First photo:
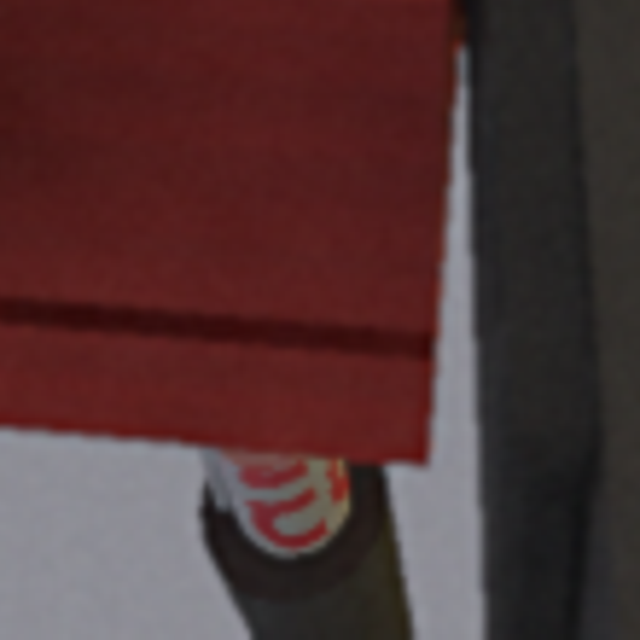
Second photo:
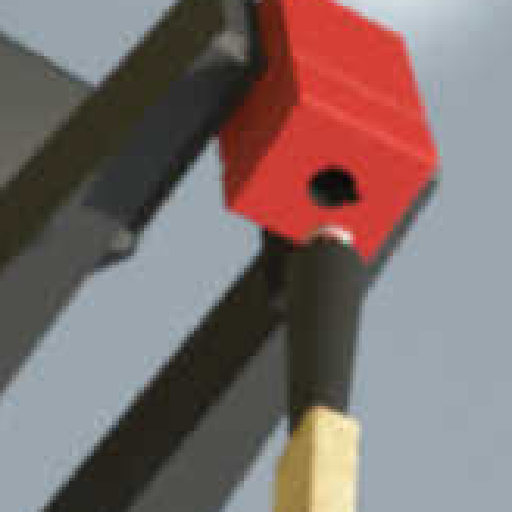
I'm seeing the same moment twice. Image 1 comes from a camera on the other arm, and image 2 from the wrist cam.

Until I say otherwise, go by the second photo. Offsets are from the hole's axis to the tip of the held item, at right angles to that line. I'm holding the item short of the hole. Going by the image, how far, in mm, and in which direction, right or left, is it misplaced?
1.2 mm, left
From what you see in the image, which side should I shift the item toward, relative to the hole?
The right
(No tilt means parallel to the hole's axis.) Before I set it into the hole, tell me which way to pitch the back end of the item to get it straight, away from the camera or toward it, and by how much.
Away from the camera by 6°
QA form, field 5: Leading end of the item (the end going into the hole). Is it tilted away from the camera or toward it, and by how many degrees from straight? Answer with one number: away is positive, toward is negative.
6°
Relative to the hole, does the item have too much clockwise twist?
No.
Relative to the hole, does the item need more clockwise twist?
Yes.
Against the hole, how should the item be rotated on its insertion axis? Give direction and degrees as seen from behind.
Clockwise 4°
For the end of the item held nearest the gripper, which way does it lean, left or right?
left
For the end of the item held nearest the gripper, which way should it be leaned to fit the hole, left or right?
right
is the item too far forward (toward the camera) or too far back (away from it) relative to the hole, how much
too far forward, 0.7 mm
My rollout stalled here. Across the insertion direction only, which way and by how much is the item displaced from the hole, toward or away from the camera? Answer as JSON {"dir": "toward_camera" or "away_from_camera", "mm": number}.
{"dir": "toward_camera", "mm": 0.7}
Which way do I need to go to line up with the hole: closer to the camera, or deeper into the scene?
Deeper into the scene.
